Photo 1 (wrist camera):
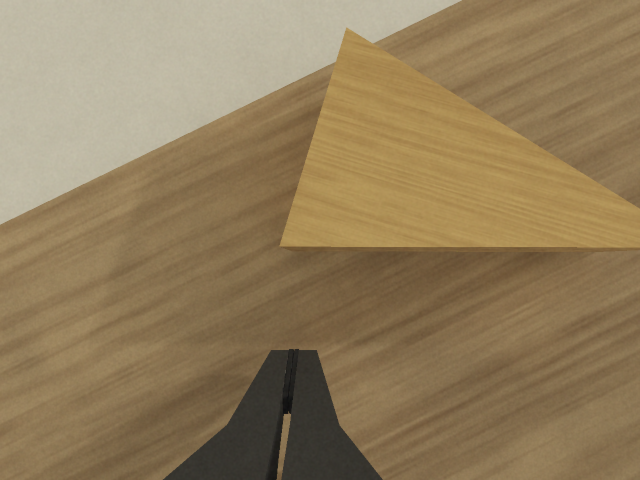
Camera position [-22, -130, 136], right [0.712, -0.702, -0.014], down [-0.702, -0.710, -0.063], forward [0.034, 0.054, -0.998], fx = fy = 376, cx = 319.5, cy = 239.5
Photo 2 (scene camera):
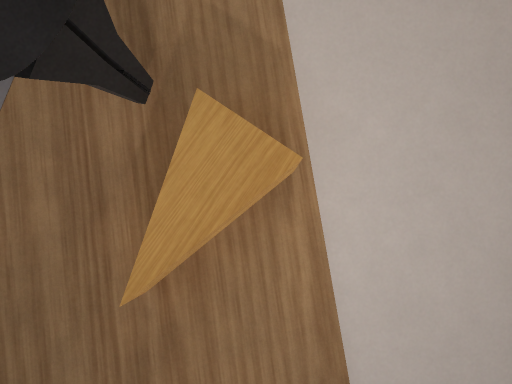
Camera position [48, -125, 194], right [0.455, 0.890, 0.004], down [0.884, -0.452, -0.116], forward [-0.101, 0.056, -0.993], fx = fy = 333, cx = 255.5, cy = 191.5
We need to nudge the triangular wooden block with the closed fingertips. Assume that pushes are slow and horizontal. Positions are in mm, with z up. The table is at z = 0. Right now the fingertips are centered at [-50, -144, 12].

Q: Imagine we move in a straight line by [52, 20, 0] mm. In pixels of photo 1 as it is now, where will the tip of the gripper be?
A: [366, 200]

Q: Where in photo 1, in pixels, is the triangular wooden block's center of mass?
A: [421, 186]

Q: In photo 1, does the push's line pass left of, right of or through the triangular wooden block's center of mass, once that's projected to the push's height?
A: Left of it

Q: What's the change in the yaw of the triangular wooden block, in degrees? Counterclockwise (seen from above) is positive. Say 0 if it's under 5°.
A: -16

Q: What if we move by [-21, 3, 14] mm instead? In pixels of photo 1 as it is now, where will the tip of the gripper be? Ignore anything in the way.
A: [228, 413]

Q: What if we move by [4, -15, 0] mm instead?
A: [335, 380]
